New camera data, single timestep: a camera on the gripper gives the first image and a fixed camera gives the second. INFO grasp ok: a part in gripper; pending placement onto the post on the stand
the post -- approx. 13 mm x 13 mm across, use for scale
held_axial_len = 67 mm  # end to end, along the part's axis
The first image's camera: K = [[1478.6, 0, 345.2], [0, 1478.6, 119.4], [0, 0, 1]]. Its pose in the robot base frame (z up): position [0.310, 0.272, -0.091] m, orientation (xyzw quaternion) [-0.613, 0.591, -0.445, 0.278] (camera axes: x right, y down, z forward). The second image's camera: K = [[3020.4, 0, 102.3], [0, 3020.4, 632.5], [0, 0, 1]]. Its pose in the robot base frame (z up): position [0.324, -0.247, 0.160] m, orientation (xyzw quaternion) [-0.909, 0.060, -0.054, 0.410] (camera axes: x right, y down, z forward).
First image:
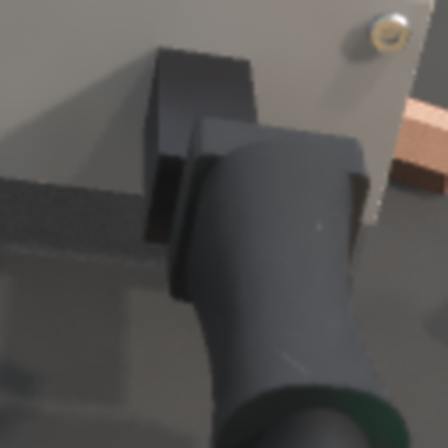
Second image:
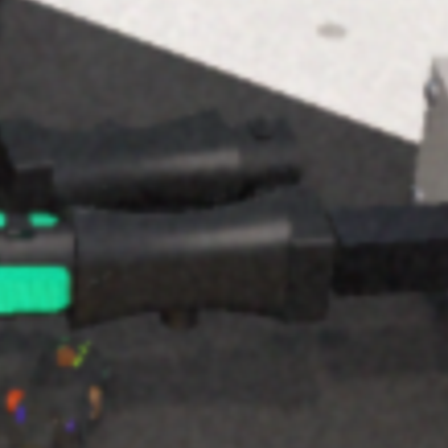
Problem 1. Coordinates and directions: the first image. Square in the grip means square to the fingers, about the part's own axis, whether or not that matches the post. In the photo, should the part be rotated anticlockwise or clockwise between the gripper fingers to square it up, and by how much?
It should be rotated 13° anticlockwise between the fingers.
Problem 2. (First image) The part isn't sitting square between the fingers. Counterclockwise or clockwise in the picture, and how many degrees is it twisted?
Clockwise, 13°
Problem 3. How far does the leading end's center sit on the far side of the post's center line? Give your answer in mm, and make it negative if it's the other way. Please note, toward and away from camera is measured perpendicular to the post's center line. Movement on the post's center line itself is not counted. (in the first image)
-2.8
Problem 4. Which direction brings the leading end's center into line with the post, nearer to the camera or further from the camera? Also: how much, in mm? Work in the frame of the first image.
2.8 mm further
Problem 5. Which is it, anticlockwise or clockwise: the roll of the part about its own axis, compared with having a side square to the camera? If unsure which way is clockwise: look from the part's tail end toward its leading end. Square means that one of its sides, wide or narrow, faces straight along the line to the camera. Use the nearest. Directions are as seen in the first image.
Clockwise
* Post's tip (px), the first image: (203, 205)
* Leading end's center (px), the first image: (263, 199)
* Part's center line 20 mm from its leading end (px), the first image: (275, 295)
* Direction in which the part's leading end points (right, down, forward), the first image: [-0.12, -0.48, 0.87]
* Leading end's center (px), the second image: (319, 253)
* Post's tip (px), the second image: (332, 253)
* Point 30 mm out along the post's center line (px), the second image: (188, 262)
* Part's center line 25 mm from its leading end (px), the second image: (198, 260)
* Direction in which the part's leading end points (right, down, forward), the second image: [0.98, -0.08, 0.16]
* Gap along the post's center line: 4.5 mm
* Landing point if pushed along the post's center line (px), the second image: (341, 252)
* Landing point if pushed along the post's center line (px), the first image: (261, 179)
